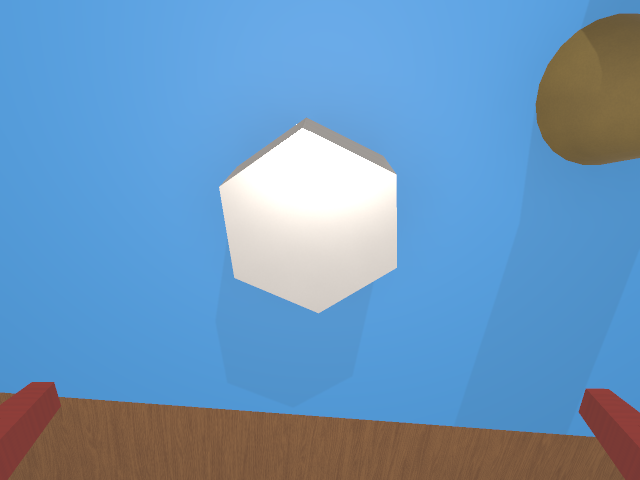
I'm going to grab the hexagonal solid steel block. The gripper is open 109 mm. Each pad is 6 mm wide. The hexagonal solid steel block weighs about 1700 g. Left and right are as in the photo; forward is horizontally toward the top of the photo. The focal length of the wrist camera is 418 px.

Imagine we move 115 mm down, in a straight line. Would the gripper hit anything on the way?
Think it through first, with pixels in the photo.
Path of the gripper's tip: [319, 397] to [321, 217]
Height above the table: 153 mm to 38 mm
Nothing is in the way.
Answer: No

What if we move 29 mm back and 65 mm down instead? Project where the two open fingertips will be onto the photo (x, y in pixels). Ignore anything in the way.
[177, 332] and [465, 336]

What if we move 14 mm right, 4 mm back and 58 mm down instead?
[203, 280] and [523, 283]

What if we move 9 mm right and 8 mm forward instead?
[91, 362] and [635, 369]

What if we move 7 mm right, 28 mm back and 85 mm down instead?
[208, 302] and [466, 305]
